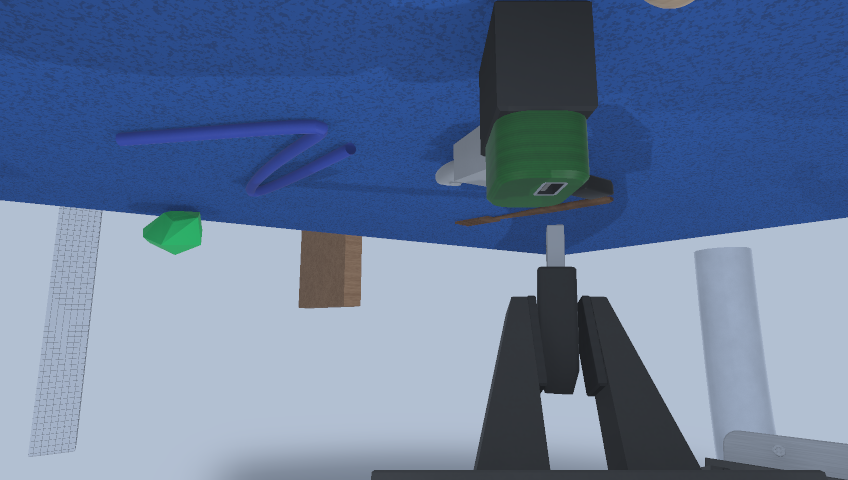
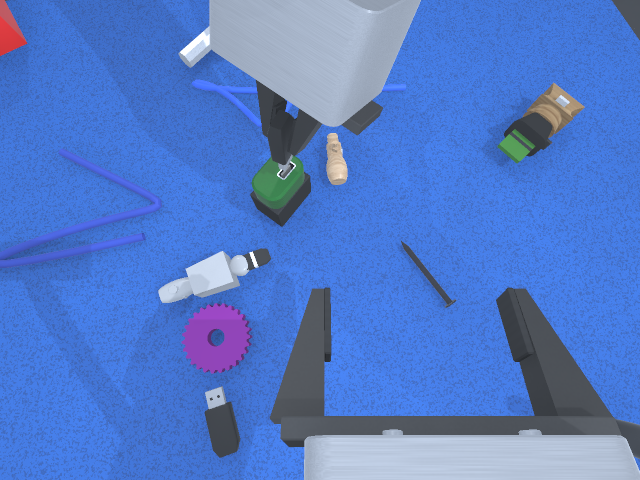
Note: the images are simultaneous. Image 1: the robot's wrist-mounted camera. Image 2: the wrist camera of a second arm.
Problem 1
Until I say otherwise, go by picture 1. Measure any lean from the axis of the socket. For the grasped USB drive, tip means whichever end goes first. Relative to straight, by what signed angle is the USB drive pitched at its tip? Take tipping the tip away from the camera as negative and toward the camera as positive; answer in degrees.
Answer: -4.8°
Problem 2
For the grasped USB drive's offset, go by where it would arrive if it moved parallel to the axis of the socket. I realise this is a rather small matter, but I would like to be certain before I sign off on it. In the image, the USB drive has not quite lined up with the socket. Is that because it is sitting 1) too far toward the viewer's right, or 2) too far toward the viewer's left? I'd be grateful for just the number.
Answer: 1
